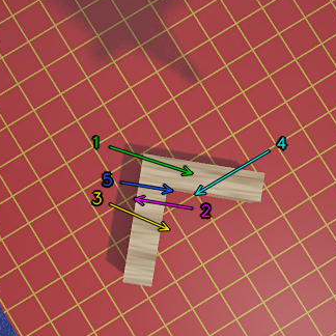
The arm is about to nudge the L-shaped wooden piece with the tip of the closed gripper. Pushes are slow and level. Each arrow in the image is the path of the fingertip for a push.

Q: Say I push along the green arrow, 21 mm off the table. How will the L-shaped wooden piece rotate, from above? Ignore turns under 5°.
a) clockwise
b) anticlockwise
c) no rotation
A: a

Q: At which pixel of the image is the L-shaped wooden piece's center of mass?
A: [175, 203]
